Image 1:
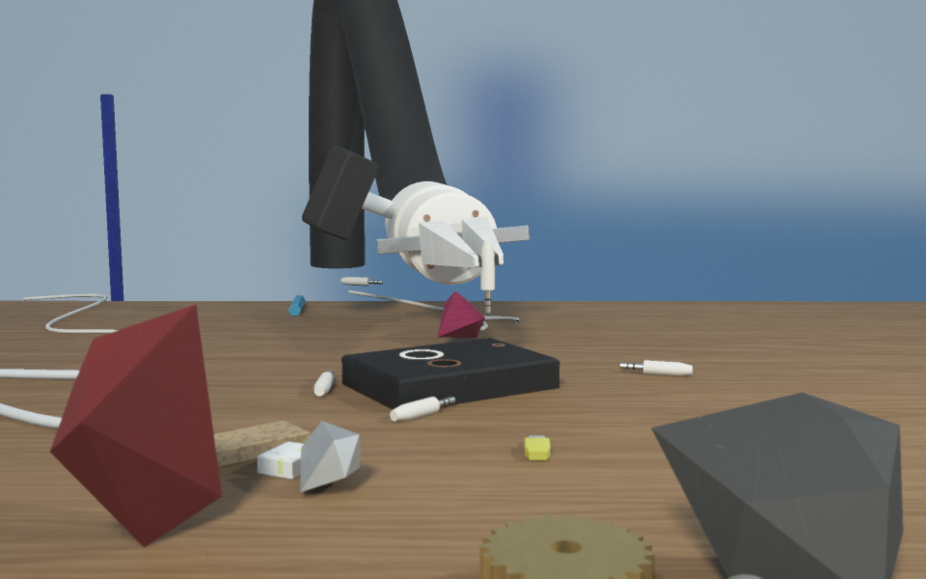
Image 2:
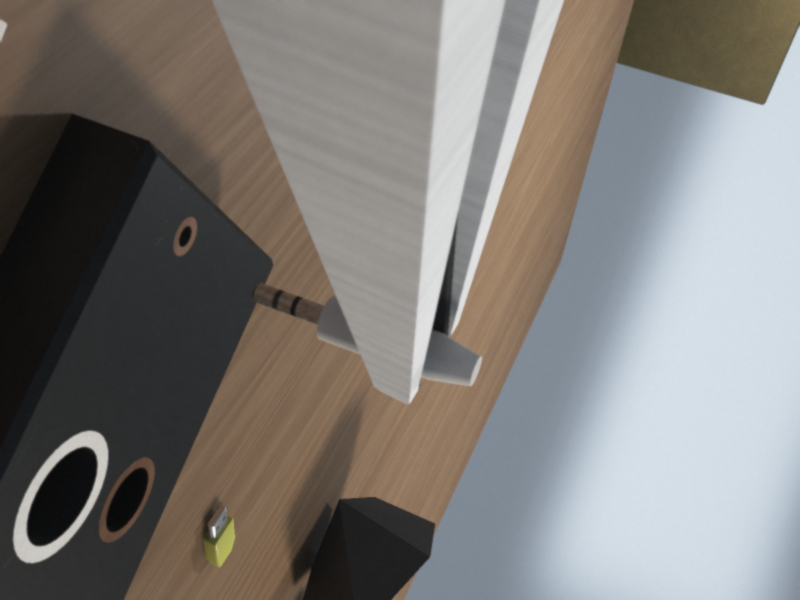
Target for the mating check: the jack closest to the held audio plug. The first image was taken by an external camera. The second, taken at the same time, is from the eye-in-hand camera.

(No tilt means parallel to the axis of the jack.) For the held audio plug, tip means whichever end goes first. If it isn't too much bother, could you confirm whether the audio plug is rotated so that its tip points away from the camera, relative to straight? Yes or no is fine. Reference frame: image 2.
Yes
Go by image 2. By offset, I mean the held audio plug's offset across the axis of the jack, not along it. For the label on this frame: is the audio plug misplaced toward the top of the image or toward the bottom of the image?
Bottom
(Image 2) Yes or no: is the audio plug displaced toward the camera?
Yes
